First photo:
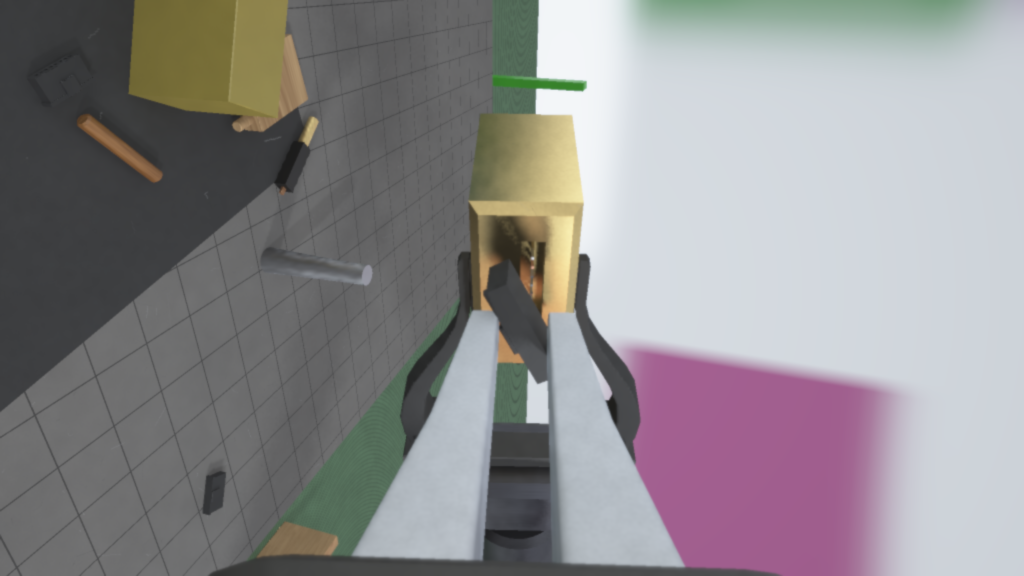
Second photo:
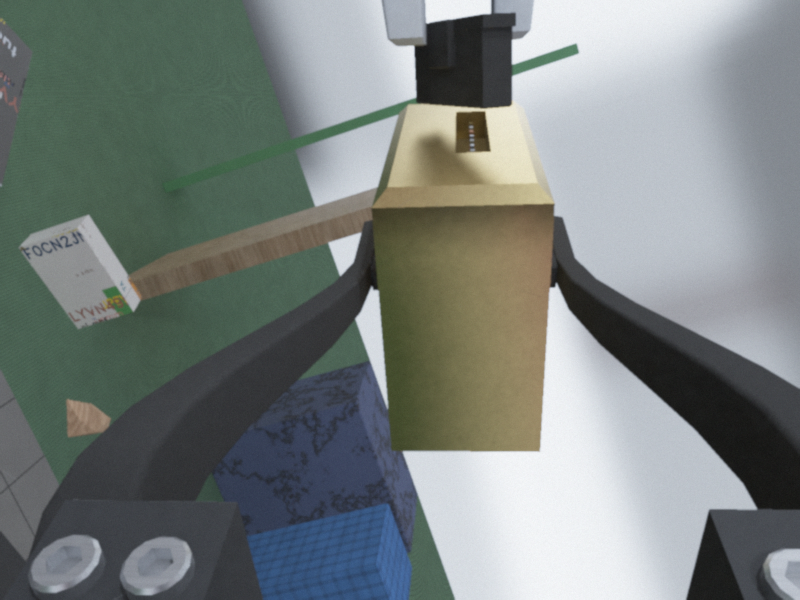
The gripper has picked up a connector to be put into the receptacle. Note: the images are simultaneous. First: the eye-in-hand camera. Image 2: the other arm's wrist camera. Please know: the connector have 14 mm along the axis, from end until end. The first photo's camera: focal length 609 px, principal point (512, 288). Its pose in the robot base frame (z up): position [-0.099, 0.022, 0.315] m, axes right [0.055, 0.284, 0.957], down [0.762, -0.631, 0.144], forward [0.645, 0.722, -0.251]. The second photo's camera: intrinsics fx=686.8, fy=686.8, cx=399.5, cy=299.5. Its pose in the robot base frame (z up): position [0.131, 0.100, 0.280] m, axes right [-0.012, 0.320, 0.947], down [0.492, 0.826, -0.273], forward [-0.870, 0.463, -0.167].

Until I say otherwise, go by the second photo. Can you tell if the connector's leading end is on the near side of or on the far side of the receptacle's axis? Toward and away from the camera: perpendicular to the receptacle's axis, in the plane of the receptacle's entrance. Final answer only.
Near side
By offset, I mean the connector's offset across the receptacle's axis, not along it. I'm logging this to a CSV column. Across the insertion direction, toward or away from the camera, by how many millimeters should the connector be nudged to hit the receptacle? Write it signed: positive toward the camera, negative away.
-2
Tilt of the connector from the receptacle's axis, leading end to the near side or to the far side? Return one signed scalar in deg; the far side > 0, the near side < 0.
-10
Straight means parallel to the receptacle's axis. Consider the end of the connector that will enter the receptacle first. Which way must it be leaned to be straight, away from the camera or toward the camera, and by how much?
Away from the camera, 10°
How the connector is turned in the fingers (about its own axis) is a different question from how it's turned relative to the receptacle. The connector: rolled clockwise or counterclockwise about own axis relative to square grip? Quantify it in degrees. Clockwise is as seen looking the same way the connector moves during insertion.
27 degrees counterclockwise
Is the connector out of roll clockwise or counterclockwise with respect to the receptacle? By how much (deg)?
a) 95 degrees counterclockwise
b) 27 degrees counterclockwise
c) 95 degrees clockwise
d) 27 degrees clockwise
b
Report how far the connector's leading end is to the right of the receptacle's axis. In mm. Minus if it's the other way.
-2
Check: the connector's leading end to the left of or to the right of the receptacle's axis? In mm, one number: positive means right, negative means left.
-2
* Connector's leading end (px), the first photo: (523, 304)
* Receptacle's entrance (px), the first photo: (531, 284)
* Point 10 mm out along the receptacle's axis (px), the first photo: (532, 311)
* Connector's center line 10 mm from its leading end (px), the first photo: (522, 326)
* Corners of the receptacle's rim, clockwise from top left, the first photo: (521, 241), (545, 241), (541, 323), (519, 323)
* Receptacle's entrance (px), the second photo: (471, 130)
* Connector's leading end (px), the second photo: (460, 105)
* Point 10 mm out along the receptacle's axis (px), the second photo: (471, 75)
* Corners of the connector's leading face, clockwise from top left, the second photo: (416, 103), (441, 101), (512, 106), (483, 109)
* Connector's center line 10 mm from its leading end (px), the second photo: (458, 46)
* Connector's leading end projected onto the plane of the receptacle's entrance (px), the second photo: (460, 133)
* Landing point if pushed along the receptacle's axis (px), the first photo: (523, 291)
